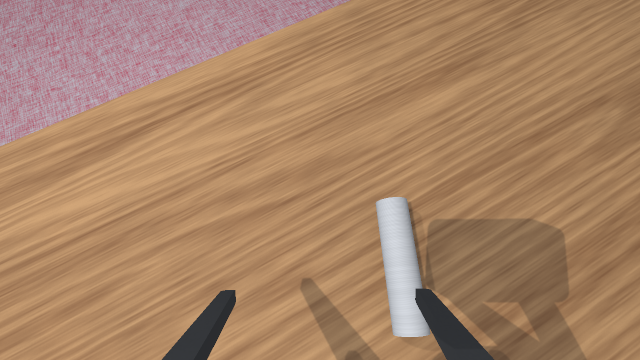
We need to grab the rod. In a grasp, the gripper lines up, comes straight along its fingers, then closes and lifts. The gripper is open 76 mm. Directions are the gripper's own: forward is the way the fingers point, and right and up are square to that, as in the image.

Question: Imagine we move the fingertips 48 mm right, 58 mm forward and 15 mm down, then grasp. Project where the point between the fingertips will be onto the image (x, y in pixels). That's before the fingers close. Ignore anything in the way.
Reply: (401, 264)

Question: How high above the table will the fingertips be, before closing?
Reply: 9 mm

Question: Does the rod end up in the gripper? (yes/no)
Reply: yes
